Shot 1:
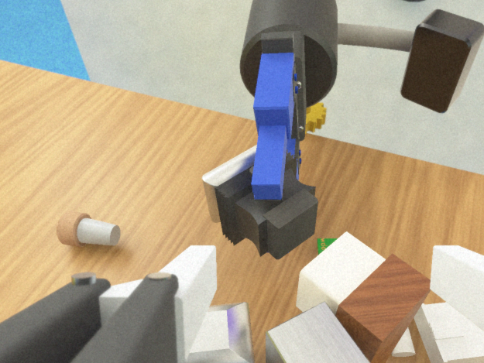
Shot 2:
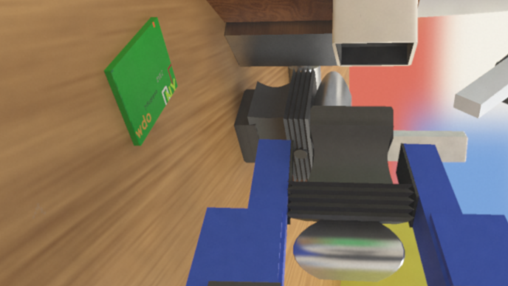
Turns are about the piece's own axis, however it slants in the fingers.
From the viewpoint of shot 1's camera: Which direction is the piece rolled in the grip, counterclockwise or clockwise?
Clockwise
